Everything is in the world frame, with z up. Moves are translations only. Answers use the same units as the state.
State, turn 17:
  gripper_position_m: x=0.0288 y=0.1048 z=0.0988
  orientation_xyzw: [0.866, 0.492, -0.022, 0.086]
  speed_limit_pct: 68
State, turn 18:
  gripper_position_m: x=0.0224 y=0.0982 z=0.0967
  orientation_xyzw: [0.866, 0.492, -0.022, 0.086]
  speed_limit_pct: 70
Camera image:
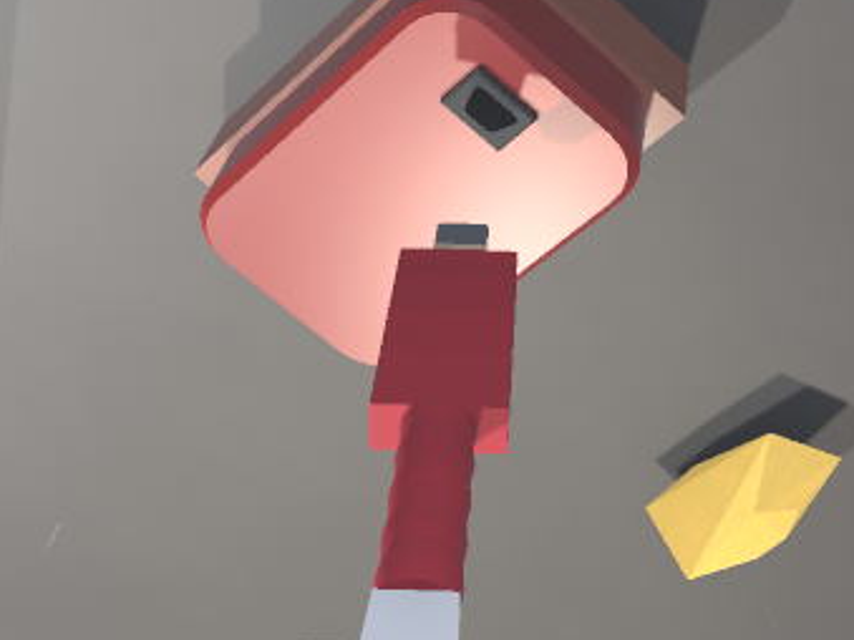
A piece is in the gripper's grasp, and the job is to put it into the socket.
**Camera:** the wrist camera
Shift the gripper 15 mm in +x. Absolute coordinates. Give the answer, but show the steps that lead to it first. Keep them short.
Now at x=0.0224 y=0.0982 z=0.0967
Move by x=0.0150 y=0.0000 z=0.0000
x: 0.0224 + 0.0150 = 0.0374
y: 0.0982 + 0.0000 = 0.0982
z: 0.0967 + 0.0000 = 0.0967
Answer: x=0.0374 y=0.0982 z=0.0967

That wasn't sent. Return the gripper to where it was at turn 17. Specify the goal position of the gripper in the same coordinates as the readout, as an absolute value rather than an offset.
x=0.0288 y=0.1048 z=0.0988
